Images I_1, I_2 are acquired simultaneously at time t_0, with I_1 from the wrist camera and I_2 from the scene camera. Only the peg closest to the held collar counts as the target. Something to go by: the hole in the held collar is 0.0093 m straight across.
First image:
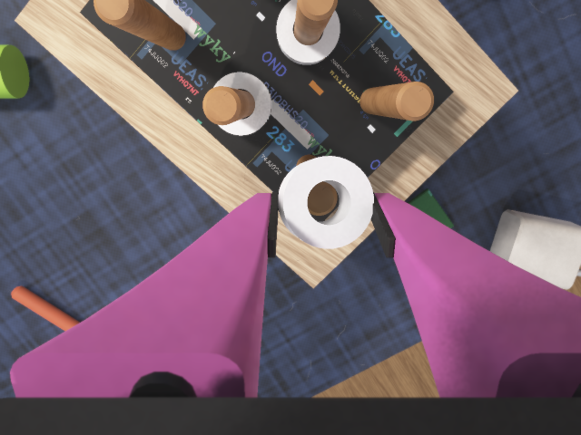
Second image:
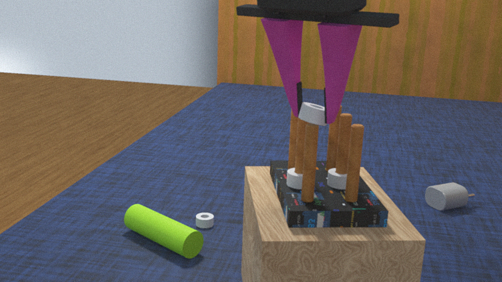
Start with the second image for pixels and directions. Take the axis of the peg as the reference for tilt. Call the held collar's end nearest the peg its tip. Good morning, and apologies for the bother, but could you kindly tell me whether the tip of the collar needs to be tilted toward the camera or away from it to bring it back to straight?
Away
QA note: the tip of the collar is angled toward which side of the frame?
Left
